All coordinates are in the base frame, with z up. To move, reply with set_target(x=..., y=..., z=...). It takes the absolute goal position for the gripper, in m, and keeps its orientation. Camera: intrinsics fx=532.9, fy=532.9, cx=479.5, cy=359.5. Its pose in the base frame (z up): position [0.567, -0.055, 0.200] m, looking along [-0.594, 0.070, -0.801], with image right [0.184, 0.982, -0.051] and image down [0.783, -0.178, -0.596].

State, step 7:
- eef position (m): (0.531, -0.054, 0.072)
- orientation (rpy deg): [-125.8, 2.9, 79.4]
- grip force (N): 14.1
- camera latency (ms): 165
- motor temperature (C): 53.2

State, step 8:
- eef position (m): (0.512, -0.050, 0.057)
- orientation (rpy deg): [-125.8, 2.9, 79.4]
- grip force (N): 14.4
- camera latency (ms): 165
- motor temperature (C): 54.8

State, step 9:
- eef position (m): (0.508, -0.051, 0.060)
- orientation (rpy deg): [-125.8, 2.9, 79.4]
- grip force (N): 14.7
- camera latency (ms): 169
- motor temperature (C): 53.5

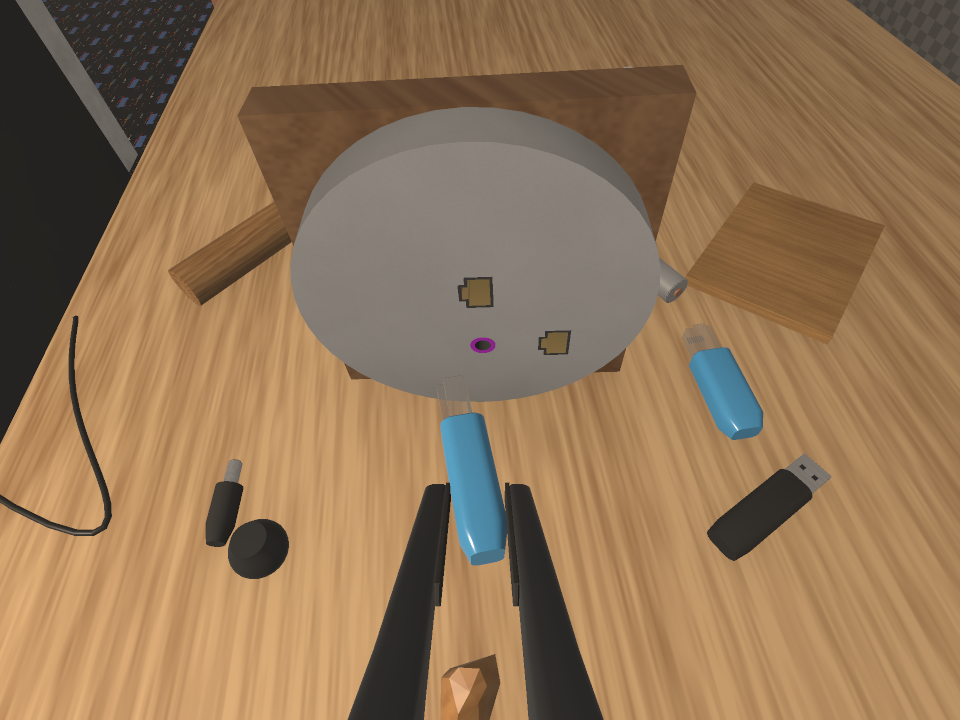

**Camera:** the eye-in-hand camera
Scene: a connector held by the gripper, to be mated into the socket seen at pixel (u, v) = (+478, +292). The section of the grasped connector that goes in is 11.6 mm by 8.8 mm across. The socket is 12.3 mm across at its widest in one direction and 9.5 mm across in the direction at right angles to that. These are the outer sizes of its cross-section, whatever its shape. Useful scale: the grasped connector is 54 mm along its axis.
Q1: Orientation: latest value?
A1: [-125.8, 2.9, 79.4]
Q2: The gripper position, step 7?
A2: (0.531, -0.054, 0.072)
